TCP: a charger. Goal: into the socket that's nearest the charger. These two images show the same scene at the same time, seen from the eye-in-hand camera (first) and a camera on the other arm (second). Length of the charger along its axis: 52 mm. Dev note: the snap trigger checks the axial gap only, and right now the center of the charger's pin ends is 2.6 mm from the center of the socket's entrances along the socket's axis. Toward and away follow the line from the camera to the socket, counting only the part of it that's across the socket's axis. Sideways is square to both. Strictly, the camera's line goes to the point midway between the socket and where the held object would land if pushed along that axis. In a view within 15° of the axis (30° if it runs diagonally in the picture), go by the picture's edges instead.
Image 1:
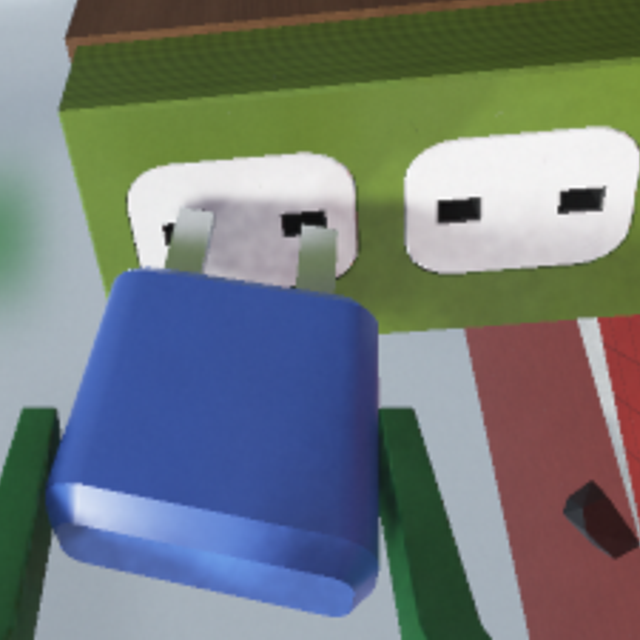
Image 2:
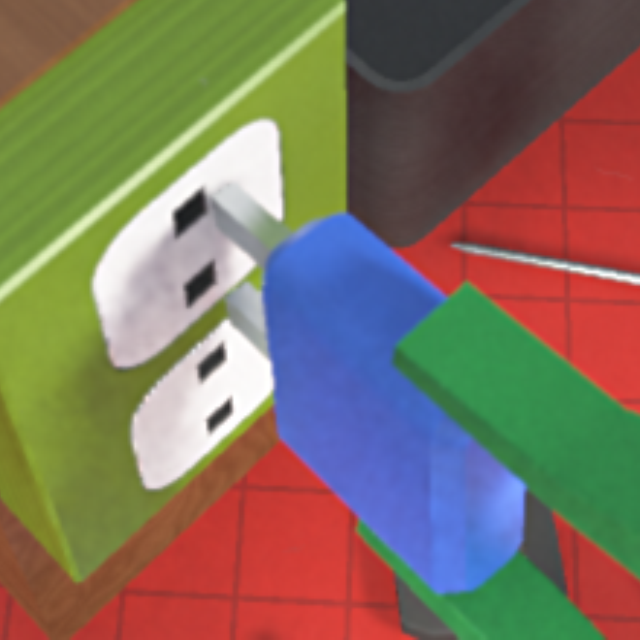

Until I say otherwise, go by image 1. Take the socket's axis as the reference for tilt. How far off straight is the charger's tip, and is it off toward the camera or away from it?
3°, toward the camera

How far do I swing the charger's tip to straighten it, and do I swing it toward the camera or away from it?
3°, away from the camera

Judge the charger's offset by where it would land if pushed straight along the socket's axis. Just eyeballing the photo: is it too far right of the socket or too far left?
It's too far right.

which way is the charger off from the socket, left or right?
right

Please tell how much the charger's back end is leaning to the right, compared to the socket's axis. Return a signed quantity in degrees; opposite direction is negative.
-10

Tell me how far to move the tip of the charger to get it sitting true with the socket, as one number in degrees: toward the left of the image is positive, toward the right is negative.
10°

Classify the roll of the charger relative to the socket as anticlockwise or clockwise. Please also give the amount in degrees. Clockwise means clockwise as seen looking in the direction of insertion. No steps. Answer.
clockwise, 7 degrees

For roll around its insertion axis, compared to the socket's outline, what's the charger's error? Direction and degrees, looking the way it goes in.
Clockwise 7°

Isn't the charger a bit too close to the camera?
Yes

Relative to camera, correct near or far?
Far
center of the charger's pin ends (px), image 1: (257, 224)
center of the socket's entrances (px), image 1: (244, 228)
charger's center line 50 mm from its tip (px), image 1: (203, 554)
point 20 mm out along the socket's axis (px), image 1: (248, 326)
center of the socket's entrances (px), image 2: (195, 249)
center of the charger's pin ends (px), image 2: (229, 252)
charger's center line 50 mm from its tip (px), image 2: (486, 488)
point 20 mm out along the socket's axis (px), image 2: (297, 346)
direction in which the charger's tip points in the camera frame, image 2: [-0.64, -0.49, 0.59]
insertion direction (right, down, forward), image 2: [-0.69, -0.58, 0.44]
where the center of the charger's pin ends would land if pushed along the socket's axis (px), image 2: (216, 240)
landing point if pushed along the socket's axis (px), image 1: (257, 212)
